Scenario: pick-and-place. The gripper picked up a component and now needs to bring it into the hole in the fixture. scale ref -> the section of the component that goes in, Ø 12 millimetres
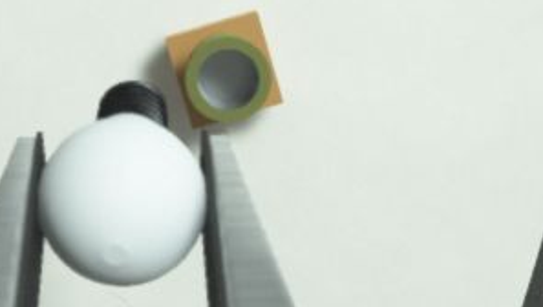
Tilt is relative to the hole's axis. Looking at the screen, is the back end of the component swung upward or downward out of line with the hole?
downward
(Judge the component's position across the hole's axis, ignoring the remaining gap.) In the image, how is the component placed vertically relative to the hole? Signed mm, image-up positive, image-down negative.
-2 mm
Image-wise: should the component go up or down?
Up
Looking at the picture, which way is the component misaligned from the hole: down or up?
Down
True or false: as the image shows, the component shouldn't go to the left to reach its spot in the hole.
True
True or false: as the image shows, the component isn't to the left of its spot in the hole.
False
